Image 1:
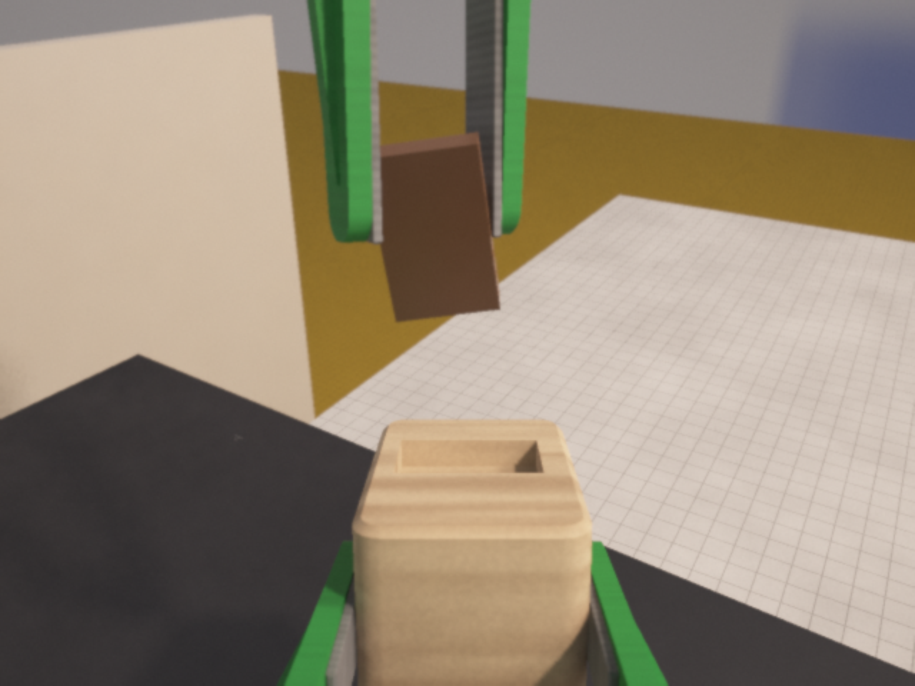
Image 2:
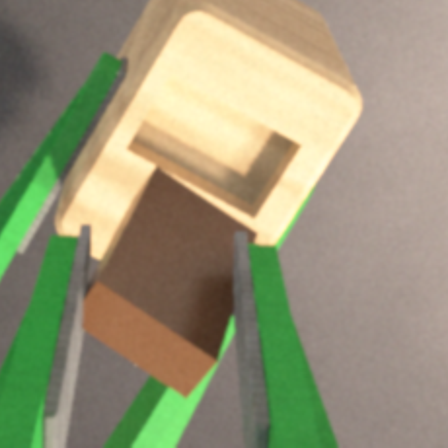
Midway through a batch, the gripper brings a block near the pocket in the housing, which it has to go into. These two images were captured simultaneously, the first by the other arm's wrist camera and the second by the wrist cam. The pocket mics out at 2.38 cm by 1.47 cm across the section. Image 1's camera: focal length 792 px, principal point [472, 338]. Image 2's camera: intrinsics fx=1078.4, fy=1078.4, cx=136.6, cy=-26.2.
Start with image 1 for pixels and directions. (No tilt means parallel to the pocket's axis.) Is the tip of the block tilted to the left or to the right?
The tip is tilted to the right.
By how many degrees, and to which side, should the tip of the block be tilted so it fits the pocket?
8.2° to the left
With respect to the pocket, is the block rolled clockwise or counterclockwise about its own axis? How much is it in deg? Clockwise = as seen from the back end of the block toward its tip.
clockwise, 1.6°
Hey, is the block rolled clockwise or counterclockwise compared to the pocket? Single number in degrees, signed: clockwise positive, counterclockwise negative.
1.6
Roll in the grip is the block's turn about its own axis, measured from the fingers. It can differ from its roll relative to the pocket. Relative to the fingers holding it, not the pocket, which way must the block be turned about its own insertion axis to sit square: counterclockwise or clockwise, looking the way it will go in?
Counterclockwise
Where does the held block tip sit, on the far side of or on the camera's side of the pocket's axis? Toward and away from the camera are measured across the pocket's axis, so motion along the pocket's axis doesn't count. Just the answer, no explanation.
camera's side
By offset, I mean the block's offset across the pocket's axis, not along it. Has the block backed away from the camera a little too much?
No
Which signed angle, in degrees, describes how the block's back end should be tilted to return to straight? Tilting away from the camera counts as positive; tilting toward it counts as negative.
+13.8°
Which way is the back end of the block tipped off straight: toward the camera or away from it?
The back end is tipped toward the camera.
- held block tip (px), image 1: [448, 306]
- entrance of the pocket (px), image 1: [468, 455]
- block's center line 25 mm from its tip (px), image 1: [422, 149]
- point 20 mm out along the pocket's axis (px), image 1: [468, 338]
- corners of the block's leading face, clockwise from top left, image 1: [400, 303], [499, 290], [500, 309], [395, 322]
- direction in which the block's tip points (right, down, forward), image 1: [0.14, 0.88, 0.45]
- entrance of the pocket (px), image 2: [213, 147]
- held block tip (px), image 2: [193, 216]
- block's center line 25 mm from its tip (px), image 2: [143, 336]
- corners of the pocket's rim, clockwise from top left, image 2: [171, 73], [302, 145], [254, 219], [125, 149]
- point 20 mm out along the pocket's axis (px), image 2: [217, 201]
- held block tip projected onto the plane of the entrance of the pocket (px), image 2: [192, 145]
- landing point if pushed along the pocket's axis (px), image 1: [449, 458]
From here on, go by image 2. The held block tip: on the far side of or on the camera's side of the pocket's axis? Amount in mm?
camera's side, 0.5 mm
